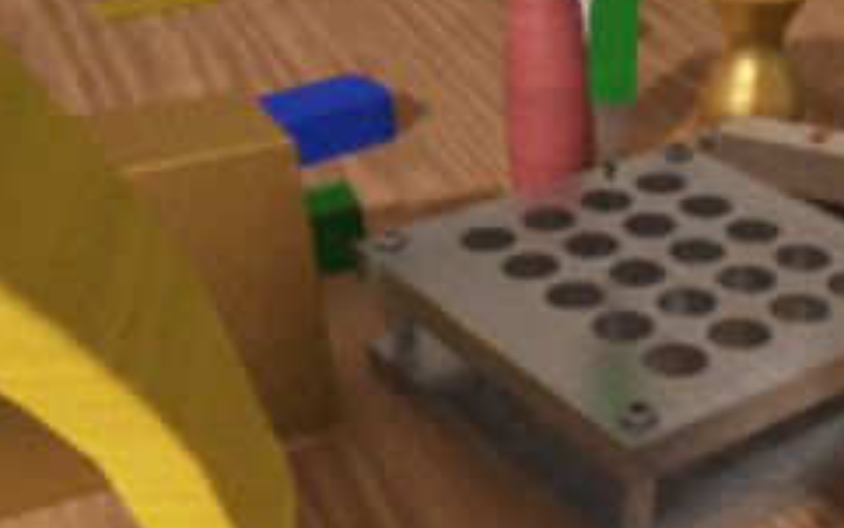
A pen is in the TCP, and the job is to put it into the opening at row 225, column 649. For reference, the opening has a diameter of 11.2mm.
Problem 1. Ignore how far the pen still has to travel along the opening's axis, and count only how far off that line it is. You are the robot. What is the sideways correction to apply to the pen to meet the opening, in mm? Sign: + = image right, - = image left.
+7.8 mm
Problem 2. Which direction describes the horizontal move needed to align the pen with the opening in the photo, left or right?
Right
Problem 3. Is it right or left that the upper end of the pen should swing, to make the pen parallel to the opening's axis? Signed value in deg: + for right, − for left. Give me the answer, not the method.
-2.4
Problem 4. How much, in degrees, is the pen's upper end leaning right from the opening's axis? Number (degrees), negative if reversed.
2.4
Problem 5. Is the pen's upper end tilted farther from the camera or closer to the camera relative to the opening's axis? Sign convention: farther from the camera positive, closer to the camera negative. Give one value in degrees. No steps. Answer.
-1.2
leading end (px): (609, 181)
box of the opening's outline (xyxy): [621, 213, 678, 237]
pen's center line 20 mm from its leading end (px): (612, 77)
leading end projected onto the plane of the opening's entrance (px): (610, 227)
